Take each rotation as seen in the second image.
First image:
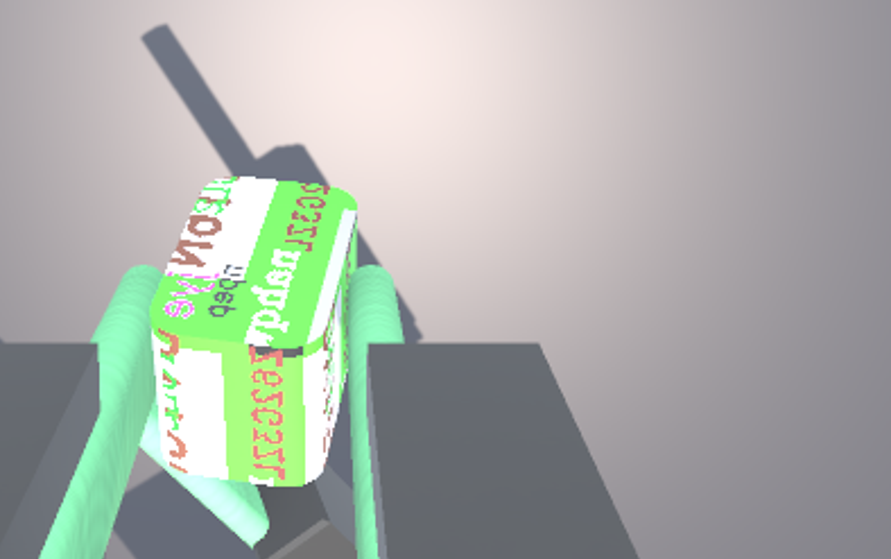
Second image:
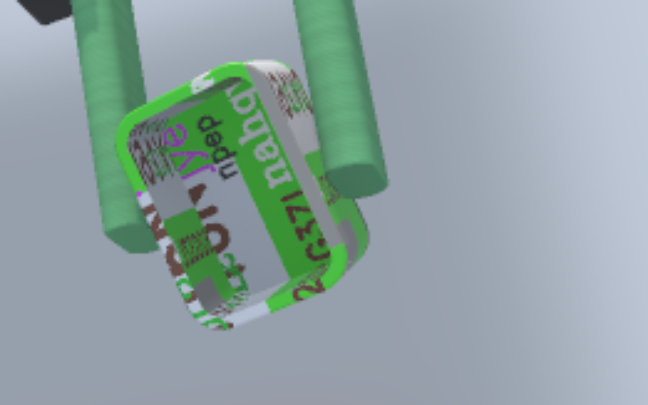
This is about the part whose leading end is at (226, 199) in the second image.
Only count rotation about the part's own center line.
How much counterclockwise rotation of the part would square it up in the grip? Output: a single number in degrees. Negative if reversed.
-10.0
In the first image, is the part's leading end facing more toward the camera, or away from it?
away
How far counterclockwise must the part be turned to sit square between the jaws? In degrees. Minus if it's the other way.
-10.0
